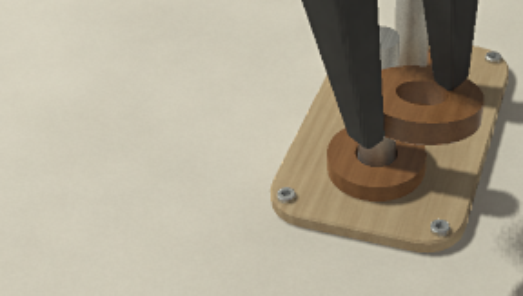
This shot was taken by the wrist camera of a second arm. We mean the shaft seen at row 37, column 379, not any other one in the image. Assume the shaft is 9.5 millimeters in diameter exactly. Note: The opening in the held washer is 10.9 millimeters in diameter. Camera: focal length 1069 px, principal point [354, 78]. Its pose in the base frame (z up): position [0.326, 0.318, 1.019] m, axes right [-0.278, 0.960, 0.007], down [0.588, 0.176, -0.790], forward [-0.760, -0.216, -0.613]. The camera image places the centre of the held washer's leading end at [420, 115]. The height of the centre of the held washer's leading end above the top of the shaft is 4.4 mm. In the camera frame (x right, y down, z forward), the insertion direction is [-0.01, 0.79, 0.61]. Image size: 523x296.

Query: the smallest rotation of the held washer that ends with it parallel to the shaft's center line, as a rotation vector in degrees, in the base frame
[0, 12, 0]
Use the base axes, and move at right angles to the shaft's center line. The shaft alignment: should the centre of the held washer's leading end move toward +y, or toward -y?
-y
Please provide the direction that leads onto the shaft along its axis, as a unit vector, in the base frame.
[0.00, 0.00, -1.00]
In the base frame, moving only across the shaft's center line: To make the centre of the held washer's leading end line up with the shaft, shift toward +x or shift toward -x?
-x
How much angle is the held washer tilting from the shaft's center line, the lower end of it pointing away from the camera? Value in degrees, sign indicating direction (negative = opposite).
-11
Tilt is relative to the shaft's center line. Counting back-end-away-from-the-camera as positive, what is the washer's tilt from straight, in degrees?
11 degrees
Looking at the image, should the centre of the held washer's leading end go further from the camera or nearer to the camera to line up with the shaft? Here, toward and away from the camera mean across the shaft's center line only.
Further
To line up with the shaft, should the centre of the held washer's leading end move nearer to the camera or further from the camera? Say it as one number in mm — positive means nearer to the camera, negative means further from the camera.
-33.3
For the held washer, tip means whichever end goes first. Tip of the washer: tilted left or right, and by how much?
Left by 2°
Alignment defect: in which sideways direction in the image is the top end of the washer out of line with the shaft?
Right
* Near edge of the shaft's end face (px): [378, 49]
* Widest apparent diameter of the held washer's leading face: 123 px
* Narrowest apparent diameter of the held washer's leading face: 58 px
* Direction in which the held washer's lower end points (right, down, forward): [-0.06, 0.89, 0.45]
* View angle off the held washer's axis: 62 deg
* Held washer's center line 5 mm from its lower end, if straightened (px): [421, 96]
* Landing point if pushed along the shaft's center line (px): [419, 131]
